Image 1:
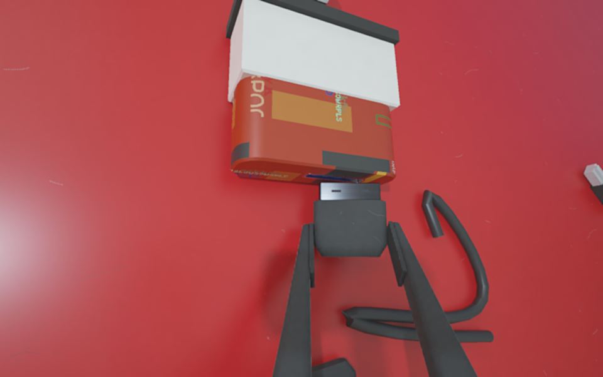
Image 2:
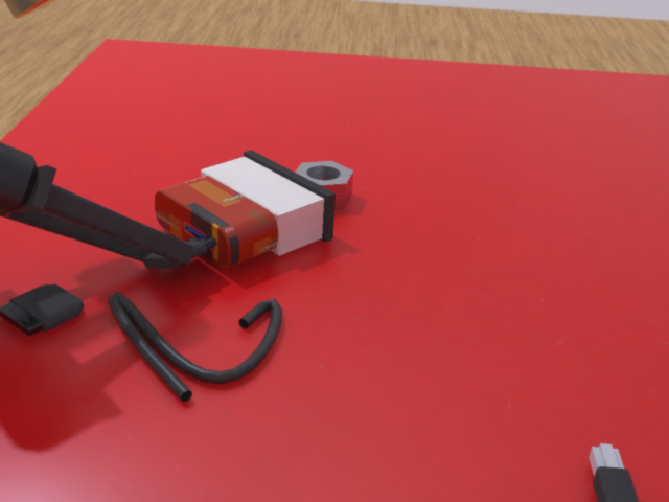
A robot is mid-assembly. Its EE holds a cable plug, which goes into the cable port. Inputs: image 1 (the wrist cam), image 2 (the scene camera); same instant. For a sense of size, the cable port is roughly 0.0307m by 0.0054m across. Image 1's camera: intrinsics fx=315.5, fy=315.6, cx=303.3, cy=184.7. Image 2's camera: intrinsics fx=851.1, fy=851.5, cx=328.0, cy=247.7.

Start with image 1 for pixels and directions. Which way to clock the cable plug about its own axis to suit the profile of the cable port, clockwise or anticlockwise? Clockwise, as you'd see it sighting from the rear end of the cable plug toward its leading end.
Clockwise
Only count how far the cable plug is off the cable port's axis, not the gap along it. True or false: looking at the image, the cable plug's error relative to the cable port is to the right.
True
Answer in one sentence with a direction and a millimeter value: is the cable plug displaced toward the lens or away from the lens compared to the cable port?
It is displaced 4.3 mm away from the lens.
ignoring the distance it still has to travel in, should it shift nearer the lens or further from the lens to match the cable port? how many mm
nearer the lens, 4.3 mm
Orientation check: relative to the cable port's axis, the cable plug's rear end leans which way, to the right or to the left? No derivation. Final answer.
Left
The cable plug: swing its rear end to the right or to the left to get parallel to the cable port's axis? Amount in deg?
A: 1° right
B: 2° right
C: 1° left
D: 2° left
B
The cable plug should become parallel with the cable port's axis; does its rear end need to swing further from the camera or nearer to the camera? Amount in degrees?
4° nearer
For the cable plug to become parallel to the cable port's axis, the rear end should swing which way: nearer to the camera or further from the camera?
Nearer
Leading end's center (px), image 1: [349, 183]
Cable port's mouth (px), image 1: [334, 178]
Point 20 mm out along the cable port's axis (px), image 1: [336, 219]
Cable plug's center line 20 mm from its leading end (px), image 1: [349, 224]
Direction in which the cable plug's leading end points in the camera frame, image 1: [0.01, -0.98, 0.18]
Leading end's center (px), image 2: [203, 241]
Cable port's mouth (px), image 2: [198, 235]
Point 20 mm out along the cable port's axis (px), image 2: [171, 245]
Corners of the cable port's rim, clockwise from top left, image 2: [184, 222], [213, 241], [213, 249], [184, 229]
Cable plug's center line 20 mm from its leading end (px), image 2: [176, 253]
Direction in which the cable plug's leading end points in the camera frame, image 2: [0.73, -0.37, 0.57]
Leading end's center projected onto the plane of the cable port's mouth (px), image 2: [206, 240]
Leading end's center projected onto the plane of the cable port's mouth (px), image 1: [348, 180]
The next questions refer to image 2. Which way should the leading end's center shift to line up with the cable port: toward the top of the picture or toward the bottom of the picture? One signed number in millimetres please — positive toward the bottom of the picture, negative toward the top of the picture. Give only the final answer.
-4.7
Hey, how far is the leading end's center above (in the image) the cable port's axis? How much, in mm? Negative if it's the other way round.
-4.7
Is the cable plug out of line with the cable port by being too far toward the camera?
Yes
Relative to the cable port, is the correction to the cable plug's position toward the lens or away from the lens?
Away from the lens
